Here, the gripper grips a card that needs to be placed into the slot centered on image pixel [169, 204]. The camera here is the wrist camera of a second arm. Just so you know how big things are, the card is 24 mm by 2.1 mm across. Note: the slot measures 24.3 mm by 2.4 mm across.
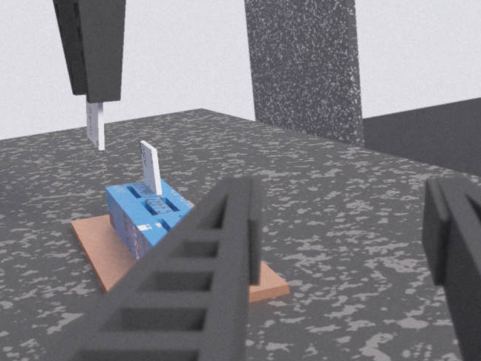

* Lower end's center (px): [95, 143]
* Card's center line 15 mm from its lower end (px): [94, 107]
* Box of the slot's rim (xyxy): [160, 197, 180, 211]
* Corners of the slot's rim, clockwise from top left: [160, 198], [165, 197], [180, 210], [174, 211]
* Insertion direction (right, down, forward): [0.08, 0.97, 0.23]
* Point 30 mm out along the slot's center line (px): [161, 130]
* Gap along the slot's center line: 24.0 mm
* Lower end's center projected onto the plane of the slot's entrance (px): [103, 199]
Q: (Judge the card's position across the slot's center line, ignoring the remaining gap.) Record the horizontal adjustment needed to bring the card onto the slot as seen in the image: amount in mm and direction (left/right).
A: 26.1 mm right
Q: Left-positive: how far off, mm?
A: 26.1 mm
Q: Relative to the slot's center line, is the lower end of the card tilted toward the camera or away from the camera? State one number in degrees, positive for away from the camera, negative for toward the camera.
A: 4
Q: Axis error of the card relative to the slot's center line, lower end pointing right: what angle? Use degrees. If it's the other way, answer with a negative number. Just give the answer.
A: -6
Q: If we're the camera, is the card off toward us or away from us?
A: away from us
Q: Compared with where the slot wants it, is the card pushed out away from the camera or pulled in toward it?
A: Pushed out
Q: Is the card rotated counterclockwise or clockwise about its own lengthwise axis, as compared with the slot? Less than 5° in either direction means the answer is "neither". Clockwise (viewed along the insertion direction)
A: neither
